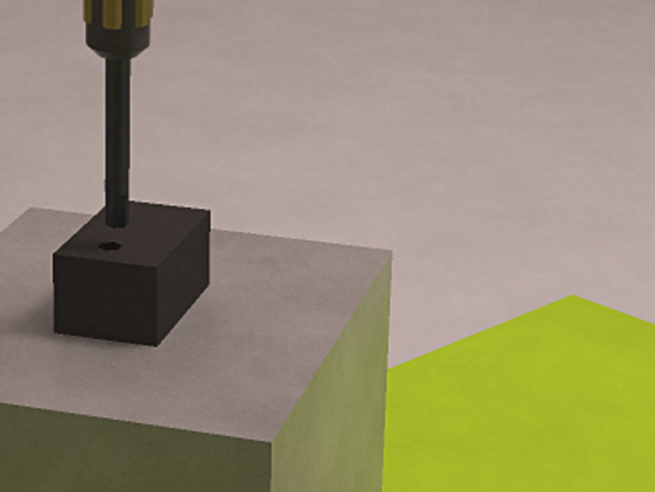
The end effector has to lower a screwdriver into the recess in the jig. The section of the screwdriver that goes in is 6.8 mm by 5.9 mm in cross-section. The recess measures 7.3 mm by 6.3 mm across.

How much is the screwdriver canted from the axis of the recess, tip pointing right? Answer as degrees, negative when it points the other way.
-1
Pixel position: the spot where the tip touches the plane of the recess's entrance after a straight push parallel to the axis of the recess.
[117, 245]
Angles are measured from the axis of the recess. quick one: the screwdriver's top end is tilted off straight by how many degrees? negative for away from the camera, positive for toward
+4°
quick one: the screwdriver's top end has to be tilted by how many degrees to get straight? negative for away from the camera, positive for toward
-4°
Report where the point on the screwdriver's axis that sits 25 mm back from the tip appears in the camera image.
[117, 141]
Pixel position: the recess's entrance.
[109, 246]
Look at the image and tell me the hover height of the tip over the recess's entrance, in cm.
0.63
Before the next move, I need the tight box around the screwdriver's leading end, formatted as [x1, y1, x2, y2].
[107, 220, 126, 228]
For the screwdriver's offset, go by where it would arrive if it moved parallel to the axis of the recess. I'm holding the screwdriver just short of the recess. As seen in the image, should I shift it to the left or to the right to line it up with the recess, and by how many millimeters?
To the left, 2.0 mm
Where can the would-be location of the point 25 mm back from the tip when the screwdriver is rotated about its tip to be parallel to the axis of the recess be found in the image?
[116, 139]
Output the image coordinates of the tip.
[116, 224]
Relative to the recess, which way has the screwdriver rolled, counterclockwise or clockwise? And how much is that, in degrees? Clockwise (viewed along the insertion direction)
Can't tell exactly from this view: somewhere between 27 degrees clockwise and 5 degrees counterclockwise. A closer look or another angle would help.
